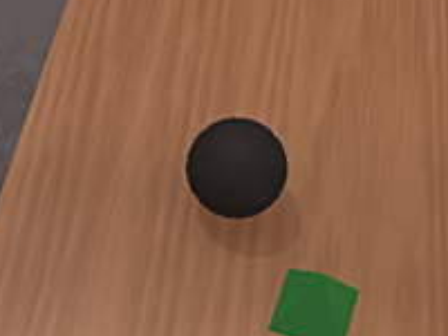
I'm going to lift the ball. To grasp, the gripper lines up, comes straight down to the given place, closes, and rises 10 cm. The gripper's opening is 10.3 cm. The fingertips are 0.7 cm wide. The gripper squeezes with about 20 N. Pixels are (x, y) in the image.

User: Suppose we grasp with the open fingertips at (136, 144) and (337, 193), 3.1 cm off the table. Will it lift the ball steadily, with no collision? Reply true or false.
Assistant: true
